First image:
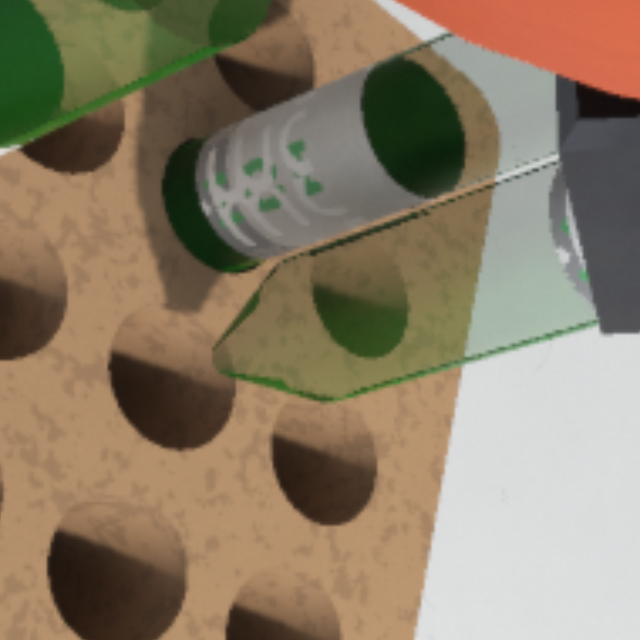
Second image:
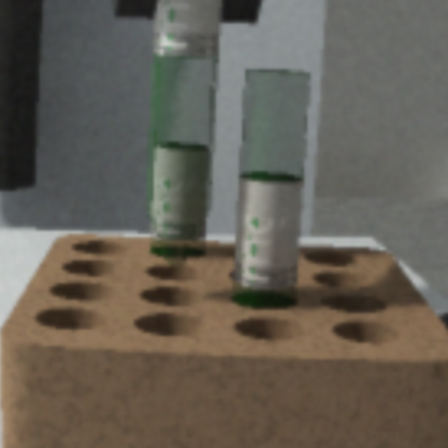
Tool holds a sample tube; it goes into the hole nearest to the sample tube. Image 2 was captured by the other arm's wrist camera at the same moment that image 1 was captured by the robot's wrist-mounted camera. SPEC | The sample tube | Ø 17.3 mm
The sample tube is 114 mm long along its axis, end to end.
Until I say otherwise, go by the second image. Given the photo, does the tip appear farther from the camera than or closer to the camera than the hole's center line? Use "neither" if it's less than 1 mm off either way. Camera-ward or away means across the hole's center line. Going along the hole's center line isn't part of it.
neither
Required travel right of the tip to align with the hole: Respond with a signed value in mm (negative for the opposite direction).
0
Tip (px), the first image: [226, 358]
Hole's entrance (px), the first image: [174, 375]
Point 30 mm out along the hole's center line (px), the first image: [349, 318]
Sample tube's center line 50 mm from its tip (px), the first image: [550, 252]
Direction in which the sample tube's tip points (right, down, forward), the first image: [-0.83, 0.24, 0.51]
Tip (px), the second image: [175, 265]
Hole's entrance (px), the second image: [173, 296]
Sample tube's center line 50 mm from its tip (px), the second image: [184, 81]
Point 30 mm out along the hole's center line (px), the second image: [177, 188]
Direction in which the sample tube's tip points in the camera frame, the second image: [-0.06, 0.99, 0.09]
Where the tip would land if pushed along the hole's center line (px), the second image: [174, 296]
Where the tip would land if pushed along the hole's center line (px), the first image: [177, 374]
